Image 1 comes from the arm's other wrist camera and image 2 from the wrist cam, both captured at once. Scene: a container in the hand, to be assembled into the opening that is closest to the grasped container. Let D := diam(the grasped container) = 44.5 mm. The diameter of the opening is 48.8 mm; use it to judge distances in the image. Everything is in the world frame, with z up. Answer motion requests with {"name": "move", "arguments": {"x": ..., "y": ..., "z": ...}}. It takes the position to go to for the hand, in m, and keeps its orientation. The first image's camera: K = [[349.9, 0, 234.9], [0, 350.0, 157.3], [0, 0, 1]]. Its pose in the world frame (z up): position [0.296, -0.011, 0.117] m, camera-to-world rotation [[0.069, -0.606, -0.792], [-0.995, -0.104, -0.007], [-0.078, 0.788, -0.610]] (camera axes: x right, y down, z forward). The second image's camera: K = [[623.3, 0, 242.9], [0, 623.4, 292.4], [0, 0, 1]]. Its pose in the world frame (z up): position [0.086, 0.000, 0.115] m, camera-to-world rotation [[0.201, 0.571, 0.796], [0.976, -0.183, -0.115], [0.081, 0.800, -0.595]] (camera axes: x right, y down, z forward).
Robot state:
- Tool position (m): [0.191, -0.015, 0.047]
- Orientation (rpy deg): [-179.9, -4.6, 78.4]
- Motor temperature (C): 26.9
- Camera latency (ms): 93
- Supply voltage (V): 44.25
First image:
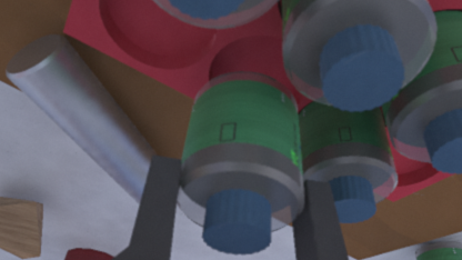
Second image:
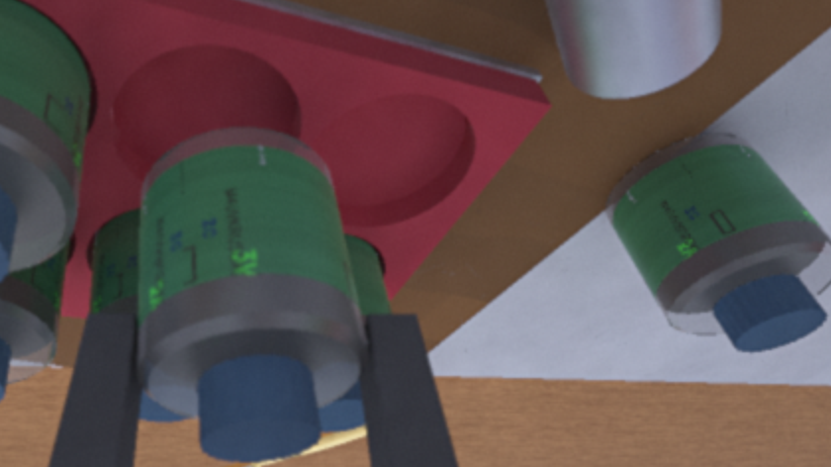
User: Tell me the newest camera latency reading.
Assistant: 93 ms

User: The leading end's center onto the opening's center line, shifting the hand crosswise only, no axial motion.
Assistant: {"name": "move", "arguments": {"x": 0.189, "y": -0.021, "z": 0.047}}

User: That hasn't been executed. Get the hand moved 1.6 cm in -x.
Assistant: {"name": "move", "arguments": {"x": 0.175, "y": -0.015, "z": 0.047}}
